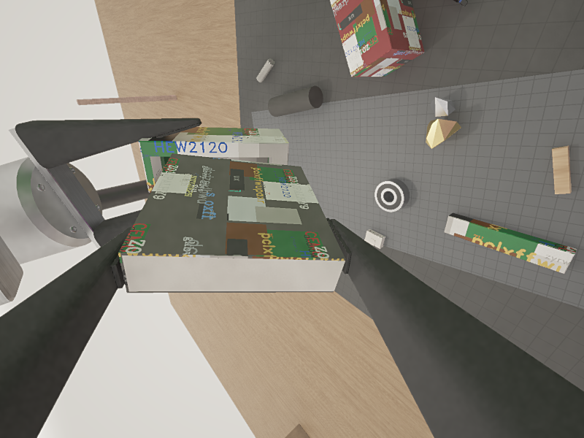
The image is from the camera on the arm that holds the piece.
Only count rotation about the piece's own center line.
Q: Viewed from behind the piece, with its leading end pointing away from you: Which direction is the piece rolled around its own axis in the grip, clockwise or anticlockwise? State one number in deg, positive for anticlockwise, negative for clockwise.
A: -6
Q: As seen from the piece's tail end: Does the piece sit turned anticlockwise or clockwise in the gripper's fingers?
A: clockwise
